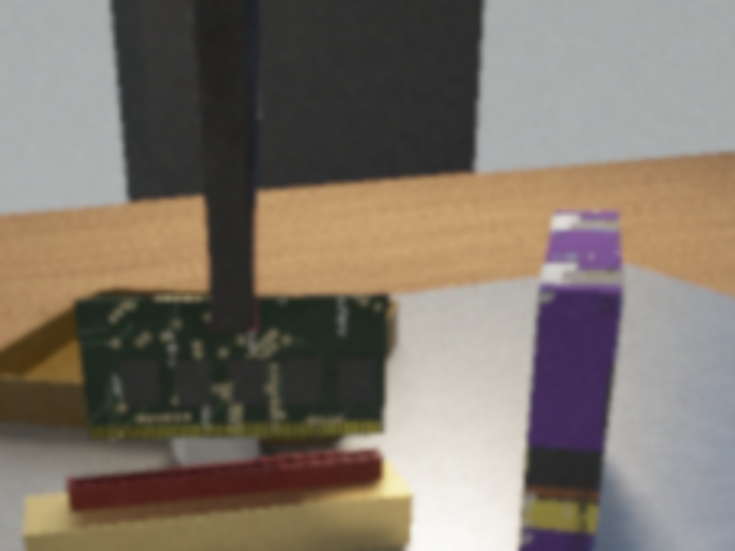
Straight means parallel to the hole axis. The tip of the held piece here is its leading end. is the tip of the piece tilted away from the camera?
yes
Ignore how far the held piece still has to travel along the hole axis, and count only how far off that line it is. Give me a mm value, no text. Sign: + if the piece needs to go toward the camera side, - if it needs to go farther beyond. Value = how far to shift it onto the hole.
5.7
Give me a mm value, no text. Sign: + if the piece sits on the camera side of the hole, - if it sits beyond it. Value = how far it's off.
-5.7
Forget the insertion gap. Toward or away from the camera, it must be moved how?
Toward the camera
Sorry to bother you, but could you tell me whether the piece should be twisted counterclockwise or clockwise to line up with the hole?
Counterclockwise
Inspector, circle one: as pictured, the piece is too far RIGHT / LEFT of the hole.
Right
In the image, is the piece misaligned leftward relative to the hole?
No
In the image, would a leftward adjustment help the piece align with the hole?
Yes
